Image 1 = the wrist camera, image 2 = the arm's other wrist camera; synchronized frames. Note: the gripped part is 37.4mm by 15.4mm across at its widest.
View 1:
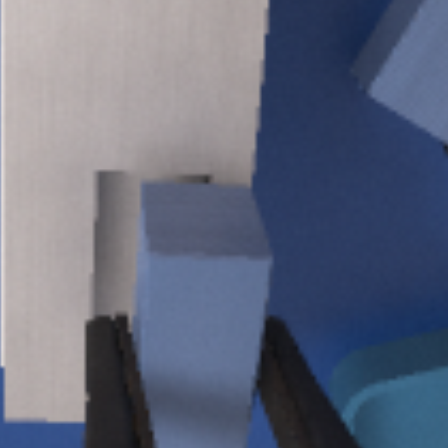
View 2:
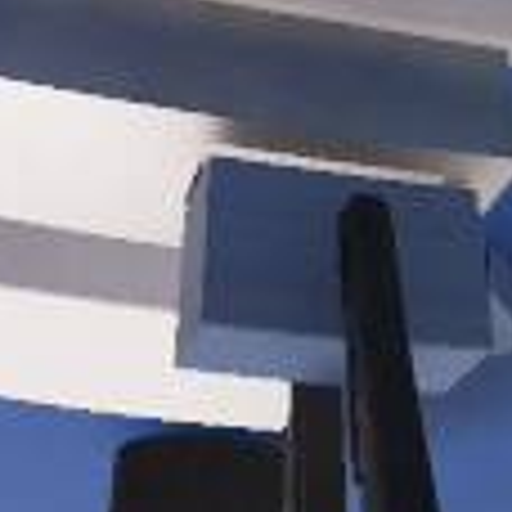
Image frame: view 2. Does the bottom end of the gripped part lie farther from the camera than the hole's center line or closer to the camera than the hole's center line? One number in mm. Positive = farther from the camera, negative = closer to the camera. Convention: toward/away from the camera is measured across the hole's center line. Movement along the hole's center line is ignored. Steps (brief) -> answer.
View 2: leading end at (329, 201), hole at (325, 193)
View 1: leading end at (185, 299), hole at (146, 290)
Let g be the gap along the axis, d the offset away from view 2's camera, and s the offset to the right in view 2
s ≈ 0.5 mm
In view 2 it looks 1.1 mm out along the axis: 0.85 g + 0.52 d = 1.1
In view 1 it looks 5.9 mm across the axis (right is positive): -0.98 d + 0.21 s = 5.9
Solving: g = 4.9 mm, d = -5.9 mm
Answer: -5.9
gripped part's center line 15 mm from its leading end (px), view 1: (192, 350)
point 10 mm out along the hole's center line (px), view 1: (148, 322)
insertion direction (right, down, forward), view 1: [0.08, -0.50, 0.86]
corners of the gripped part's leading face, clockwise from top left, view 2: (212, 154), (472, 189), (432, 239), (188, 208)
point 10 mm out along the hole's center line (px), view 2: (326, 253)
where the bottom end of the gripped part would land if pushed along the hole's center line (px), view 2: (328, 171)
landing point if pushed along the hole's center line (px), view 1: (183, 284)
